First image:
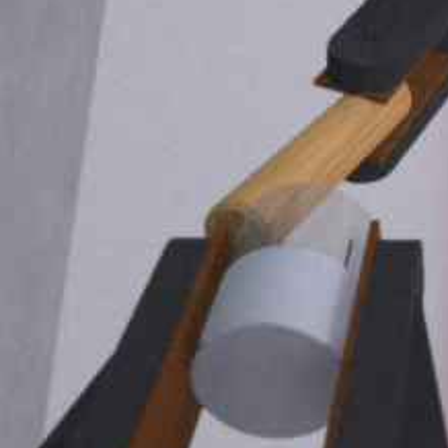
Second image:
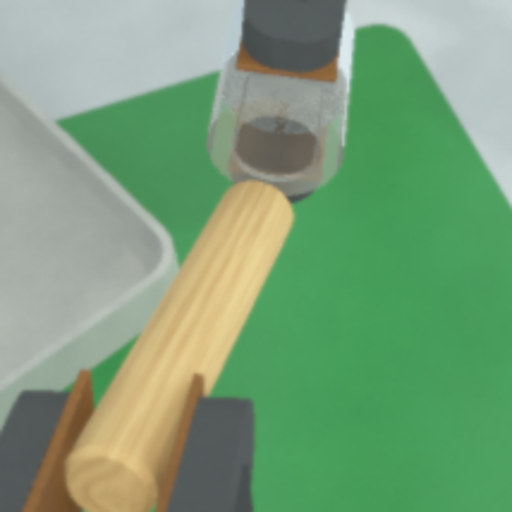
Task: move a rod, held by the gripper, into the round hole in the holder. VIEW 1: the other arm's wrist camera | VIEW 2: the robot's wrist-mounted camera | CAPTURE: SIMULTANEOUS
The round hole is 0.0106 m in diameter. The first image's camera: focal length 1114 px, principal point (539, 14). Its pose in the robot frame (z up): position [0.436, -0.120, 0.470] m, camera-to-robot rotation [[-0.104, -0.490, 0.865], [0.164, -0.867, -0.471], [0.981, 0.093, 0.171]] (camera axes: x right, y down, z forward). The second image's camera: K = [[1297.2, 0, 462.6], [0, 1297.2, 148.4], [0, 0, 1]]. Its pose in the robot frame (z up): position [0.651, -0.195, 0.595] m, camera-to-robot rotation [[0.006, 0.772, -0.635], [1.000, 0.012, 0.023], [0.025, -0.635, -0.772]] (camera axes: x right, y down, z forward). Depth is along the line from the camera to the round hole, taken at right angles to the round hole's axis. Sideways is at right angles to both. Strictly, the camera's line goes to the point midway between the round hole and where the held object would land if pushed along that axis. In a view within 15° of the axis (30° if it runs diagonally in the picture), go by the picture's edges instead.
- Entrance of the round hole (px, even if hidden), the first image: (310, 237)
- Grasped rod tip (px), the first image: (234, 237)
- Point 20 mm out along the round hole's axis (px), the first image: (336, 145)
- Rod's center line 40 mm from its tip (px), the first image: (358, 121)
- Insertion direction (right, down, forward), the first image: [0.00, 0.47, -0.88]
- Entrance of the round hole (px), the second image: (275, 149)
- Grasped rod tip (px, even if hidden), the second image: (258, 209)
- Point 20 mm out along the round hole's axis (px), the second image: (258, 270)
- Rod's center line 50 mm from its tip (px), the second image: (116, 471)
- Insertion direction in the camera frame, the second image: [0.00, -0.70, 0.71]
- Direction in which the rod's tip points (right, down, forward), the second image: [0.14, -0.47, 0.87]
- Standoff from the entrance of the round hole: 1.3 mm
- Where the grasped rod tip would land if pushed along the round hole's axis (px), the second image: (259, 202)
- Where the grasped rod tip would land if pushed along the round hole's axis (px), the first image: (232, 244)
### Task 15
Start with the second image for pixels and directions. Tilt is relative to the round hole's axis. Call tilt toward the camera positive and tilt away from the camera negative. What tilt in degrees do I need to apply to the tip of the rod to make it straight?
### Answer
+14°
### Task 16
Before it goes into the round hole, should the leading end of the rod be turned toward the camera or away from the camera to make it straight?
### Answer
toward
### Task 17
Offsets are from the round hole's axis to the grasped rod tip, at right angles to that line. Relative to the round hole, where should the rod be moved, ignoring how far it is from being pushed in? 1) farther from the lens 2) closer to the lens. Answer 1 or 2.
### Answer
2
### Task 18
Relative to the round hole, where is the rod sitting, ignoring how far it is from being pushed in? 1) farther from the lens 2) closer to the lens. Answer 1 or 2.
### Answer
1
